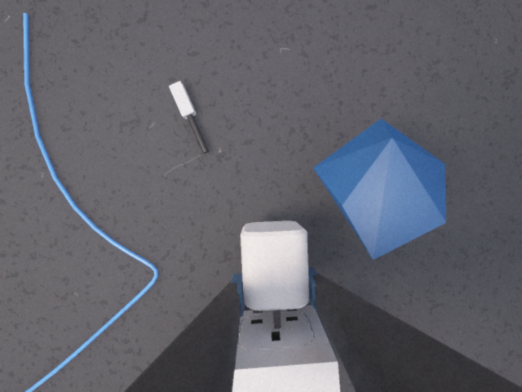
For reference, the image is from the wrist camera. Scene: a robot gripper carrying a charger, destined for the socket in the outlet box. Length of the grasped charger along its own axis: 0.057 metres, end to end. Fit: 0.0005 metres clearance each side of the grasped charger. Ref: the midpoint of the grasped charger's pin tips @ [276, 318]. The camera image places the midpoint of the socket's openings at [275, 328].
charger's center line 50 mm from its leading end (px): [272, 237]
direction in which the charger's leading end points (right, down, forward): [0.04, 1.00, 0.04]
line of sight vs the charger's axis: 62 deg
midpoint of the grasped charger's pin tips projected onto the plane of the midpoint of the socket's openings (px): [276, 323]
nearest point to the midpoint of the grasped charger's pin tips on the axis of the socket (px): [274, 324]
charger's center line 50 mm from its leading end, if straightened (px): [268, 237]
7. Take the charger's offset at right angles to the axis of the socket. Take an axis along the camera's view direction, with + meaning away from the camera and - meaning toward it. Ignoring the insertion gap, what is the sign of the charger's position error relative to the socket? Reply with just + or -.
+
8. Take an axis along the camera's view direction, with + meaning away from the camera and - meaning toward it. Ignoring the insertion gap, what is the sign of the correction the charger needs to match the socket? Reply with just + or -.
-
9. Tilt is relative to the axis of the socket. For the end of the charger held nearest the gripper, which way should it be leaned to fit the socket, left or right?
left
